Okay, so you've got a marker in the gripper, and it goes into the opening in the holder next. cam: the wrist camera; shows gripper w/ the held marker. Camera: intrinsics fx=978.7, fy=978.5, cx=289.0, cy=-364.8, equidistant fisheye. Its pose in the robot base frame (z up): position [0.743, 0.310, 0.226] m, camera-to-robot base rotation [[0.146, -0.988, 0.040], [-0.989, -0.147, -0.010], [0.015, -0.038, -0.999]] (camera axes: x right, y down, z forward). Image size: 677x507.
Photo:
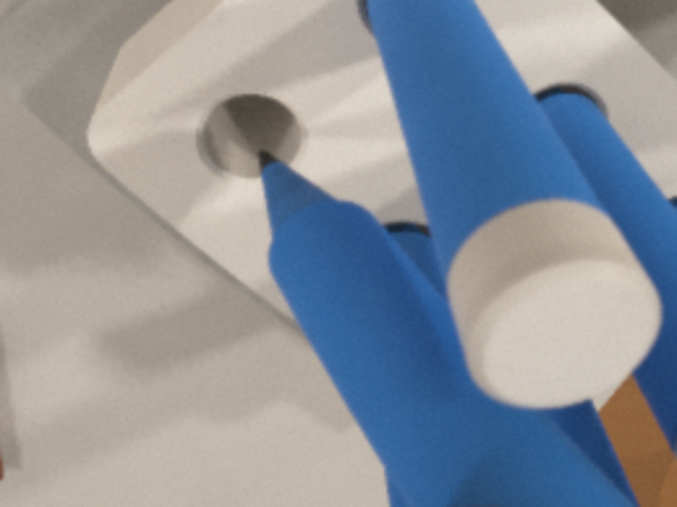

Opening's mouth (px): (251, 140)
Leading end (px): (262, 154)
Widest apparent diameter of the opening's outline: 100 px
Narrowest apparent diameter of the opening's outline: 84 px
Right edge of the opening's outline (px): (301, 141)
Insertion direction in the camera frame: [-0.02, 0.04, 1.00]
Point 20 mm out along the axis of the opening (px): (248, 204)
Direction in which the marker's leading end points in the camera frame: [-0.28, 0.07, 0.96]
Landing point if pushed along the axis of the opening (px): (262, 135)
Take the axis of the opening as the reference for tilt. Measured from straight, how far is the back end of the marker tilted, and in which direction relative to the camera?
3°, toward the camera
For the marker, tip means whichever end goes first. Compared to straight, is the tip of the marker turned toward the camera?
No
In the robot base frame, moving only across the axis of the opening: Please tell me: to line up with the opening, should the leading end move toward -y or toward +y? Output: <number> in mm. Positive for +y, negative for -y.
+1.6
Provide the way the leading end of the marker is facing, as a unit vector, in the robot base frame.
[-0.08, 0.26, -0.96]
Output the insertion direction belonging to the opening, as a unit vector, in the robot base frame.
[0.00, 0.00, -1.00]
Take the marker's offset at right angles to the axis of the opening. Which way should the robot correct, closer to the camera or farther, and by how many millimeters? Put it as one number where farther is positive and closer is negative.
+0.8 mm
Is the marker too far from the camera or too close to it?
Too close to the camera, by 0.8 mm.
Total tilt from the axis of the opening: 16 degrees
